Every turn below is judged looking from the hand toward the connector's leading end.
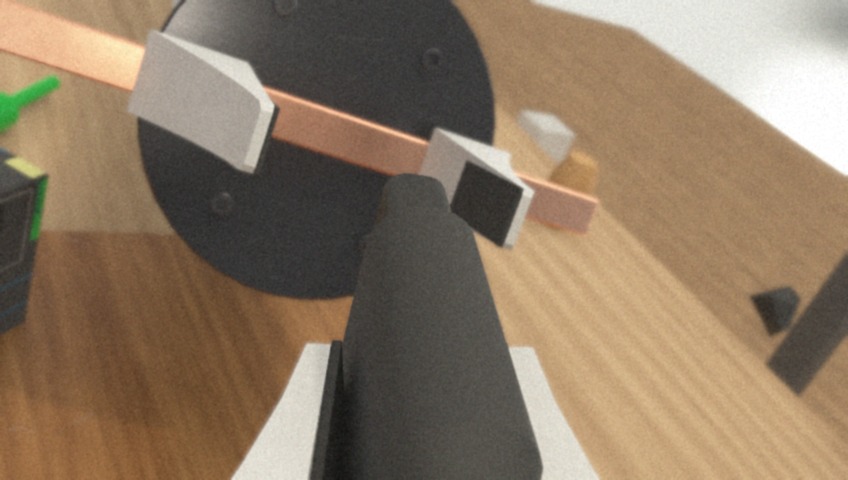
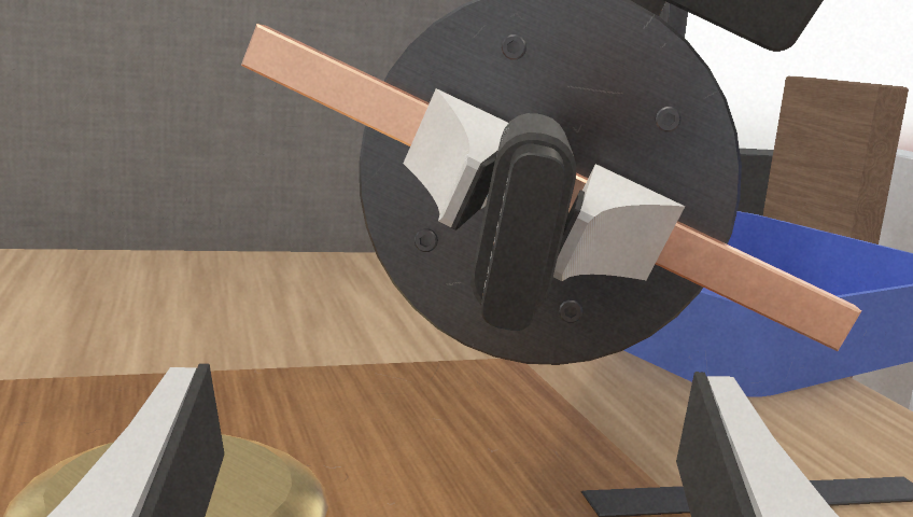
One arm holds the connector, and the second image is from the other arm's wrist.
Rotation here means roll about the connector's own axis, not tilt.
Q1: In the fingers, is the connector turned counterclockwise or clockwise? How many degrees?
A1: clockwise, 13°
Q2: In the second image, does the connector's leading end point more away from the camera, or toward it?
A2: toward
